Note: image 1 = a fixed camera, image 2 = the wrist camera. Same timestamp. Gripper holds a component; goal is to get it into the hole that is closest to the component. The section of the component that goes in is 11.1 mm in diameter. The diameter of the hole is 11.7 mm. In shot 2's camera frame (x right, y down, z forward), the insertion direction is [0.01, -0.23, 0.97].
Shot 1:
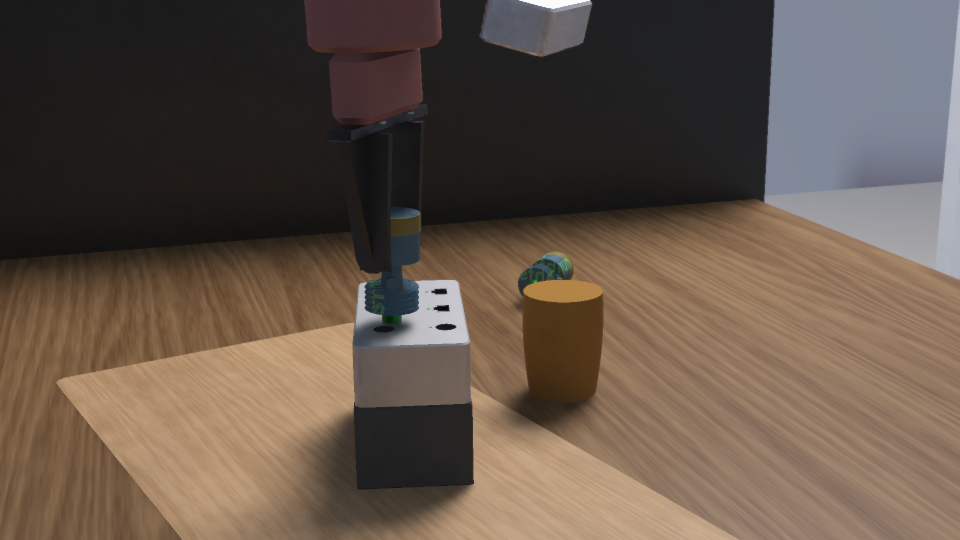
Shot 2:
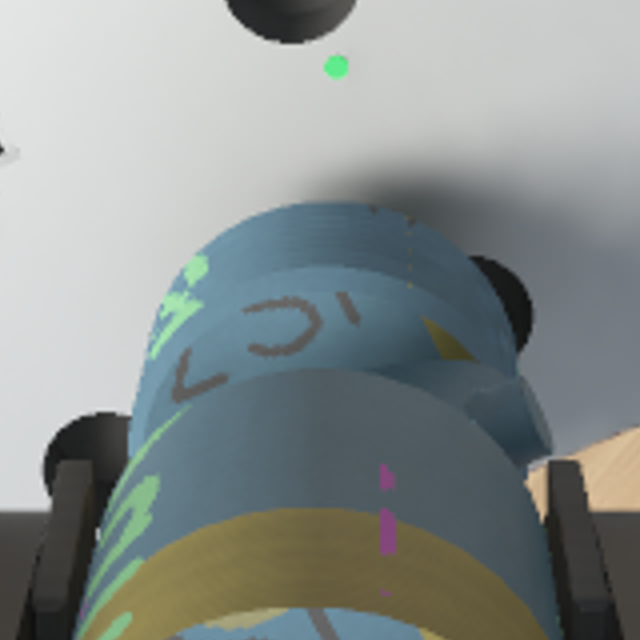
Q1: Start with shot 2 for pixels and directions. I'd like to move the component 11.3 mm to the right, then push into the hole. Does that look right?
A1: Yes. It's already straight, so go ahead.
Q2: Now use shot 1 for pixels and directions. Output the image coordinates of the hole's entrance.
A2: x=383, y=329
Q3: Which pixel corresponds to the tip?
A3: x=391, y=320
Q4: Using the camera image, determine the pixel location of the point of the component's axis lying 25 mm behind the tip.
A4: x=391, y=277
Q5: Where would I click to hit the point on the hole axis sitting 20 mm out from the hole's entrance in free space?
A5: x=382, y=294
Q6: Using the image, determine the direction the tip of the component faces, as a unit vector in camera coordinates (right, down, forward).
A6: [-0.02, 0.96, 0.26]
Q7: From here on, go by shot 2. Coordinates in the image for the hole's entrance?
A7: x=465, y=317
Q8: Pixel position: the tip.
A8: x=333, y=332
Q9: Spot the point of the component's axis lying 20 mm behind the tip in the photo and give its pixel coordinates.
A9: x=328, y=456
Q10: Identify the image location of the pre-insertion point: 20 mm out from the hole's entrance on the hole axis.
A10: x=481, y=446
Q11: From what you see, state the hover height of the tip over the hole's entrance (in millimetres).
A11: 1.6 mm
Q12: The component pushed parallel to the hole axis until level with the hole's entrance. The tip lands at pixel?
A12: x=333, y=322
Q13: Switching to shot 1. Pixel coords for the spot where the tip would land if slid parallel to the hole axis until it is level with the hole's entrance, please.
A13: x=391, y=323
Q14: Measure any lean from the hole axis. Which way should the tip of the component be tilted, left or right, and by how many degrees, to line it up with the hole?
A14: Right, 2 degrees
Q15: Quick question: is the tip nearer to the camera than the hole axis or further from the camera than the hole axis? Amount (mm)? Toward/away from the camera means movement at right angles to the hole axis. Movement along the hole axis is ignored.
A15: Further, 10.4 mm
